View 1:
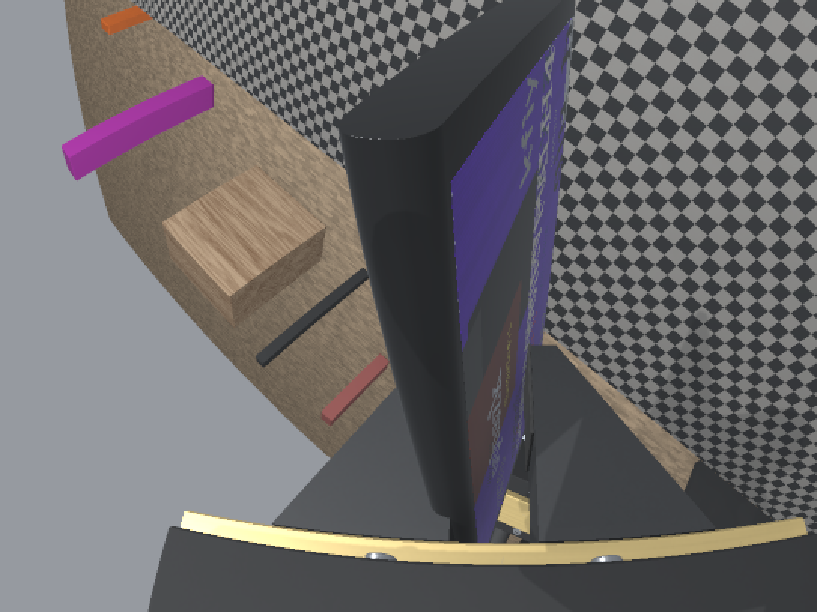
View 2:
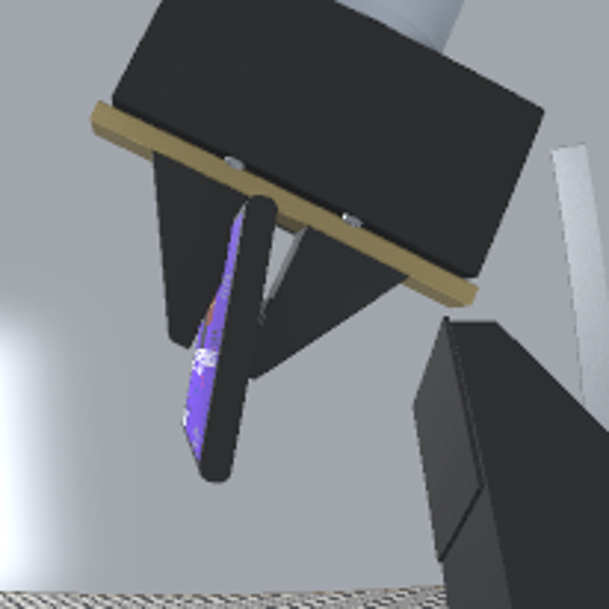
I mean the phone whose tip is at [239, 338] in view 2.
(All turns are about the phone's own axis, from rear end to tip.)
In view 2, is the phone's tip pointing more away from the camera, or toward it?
toward
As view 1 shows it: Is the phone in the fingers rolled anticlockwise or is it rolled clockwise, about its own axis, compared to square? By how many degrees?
clockwise, 16°
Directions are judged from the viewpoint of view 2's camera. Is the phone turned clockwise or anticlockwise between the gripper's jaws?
anticlockwise
